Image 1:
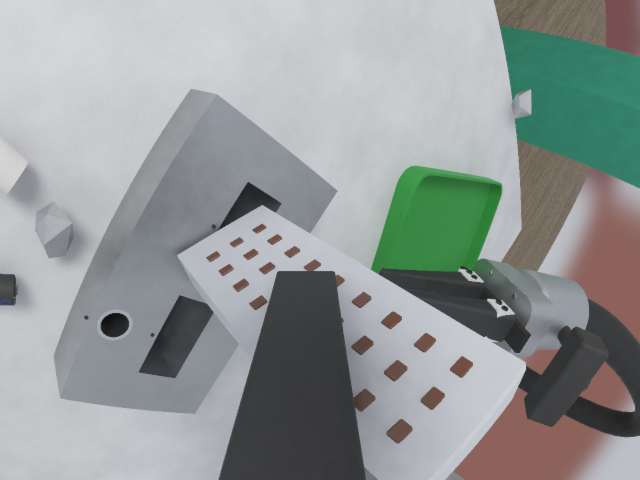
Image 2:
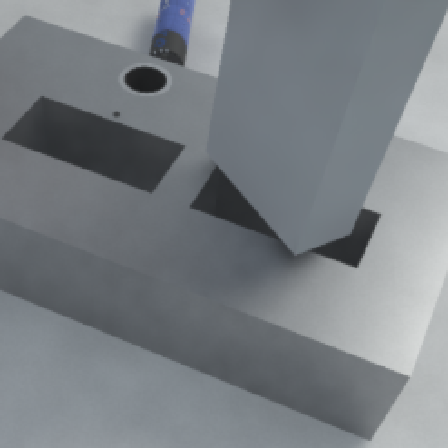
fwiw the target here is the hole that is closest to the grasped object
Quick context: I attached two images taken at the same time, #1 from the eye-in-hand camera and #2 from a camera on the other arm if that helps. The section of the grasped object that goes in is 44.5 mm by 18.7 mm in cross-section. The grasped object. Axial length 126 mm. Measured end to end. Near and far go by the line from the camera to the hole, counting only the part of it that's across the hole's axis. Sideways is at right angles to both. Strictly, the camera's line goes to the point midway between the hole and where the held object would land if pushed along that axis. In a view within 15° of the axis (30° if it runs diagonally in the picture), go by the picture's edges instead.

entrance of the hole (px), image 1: (237,237)
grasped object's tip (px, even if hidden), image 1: (227,245)
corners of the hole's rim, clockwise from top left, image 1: (248,181), (281,203), (228,288), (191,274)
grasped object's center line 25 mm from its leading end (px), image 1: (253,268)
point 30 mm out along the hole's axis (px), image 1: (270,269)
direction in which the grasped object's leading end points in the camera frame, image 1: [-0.62, -0.37, 0.70]
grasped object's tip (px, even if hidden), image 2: (275,194)
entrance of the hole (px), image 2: (286,210)
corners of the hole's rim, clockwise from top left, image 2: (221,158), (381,214), (357,268), (189,207)
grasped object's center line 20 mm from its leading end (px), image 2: (293,131)
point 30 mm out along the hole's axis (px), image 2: (310,112)
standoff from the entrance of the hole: 1.0 mm
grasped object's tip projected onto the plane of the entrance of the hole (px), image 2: (274,197)
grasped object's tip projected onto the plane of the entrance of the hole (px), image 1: (226,244)
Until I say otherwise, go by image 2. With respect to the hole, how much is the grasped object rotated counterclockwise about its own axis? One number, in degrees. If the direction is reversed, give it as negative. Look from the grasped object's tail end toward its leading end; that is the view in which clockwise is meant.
-35
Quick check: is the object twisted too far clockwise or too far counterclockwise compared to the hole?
clockwise
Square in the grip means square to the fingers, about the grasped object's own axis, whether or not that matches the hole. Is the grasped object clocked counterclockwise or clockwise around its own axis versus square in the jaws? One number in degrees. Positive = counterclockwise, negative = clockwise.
12
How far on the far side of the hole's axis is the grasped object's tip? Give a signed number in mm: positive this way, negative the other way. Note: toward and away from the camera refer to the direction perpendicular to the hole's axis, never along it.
4.4
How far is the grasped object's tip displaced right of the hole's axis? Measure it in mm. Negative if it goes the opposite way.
-4.0
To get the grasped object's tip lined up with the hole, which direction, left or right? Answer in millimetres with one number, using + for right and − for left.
4.0
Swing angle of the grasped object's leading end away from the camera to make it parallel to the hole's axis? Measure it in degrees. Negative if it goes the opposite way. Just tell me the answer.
1
